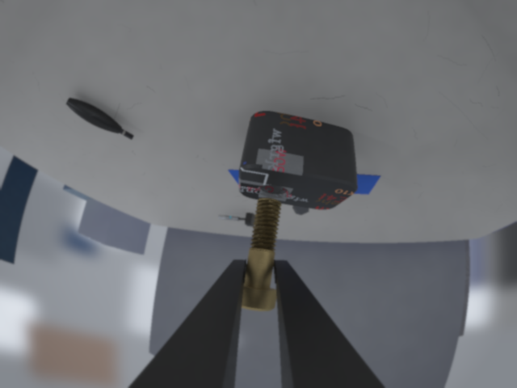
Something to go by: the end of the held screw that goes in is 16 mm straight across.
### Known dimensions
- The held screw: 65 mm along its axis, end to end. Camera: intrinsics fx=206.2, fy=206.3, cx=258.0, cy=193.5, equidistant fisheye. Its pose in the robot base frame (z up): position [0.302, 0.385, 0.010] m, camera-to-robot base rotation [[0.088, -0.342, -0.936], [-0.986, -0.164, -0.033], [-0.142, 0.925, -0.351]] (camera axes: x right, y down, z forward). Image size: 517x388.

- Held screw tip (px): (269, 201)
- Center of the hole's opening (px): (273, 191)
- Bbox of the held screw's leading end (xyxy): [258, 197, 280, 205]
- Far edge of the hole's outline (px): (272, 196)
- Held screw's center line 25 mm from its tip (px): (263, 240)
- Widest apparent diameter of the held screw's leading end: 23 px
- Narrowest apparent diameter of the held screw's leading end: 7 px
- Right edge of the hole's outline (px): (286, 193)
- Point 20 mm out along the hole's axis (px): (269, 222)
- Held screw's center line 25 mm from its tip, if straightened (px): (264, 241)
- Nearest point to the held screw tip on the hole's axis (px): (271, 201)
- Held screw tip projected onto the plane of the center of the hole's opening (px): (270, 192)
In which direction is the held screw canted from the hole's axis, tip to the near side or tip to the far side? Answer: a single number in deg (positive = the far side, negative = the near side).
0.2
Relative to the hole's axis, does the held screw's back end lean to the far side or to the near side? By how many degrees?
Near side, 0.2°
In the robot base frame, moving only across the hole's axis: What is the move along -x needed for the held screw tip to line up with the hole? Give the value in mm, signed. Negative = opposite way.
-1.8
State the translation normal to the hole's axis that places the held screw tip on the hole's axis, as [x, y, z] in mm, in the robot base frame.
[1.8, -1.3, 0.0]
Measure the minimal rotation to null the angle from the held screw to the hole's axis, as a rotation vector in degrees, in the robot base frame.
[1, 0, 0]
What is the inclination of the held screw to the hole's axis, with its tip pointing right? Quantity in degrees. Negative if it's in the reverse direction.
0.6
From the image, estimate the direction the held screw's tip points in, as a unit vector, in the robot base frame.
[0.00, -0.01, -1.00]
